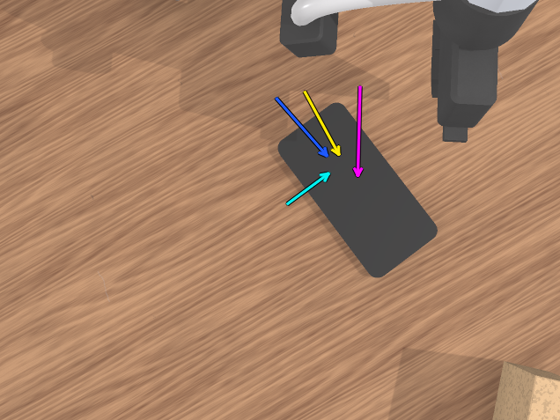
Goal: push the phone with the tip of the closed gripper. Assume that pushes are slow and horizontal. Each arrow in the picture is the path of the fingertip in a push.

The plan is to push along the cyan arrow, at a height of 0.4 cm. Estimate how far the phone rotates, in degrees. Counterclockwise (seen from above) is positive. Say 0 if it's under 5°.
-19
